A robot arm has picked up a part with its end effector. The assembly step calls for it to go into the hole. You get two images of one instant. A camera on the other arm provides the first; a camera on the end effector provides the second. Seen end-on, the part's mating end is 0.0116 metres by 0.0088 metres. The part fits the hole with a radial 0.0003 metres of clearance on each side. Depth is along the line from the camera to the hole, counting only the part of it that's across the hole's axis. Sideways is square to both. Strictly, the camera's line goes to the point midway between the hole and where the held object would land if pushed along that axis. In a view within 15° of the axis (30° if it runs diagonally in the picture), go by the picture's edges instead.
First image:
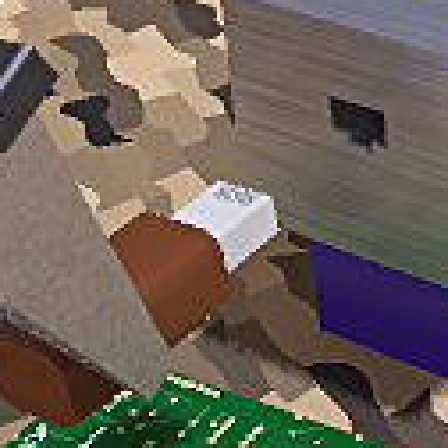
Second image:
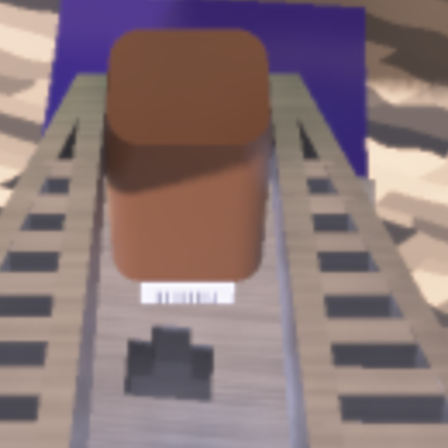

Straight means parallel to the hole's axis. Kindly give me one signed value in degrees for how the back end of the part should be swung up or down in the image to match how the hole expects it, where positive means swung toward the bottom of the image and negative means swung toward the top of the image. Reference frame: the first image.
-2°
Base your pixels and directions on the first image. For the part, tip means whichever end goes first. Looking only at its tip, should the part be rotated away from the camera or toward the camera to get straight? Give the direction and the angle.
Away from the camera, 2°
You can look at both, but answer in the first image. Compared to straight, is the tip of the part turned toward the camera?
Yes
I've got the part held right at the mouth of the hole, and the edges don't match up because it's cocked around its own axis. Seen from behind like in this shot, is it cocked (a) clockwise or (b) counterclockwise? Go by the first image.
b
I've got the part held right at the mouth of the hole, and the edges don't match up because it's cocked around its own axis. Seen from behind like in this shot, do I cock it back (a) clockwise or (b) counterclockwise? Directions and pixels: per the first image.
a
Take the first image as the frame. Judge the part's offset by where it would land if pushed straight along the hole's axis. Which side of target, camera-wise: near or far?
Far.
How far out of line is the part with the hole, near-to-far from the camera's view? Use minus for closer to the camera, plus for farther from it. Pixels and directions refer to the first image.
+4 mm
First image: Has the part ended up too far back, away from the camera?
Yes
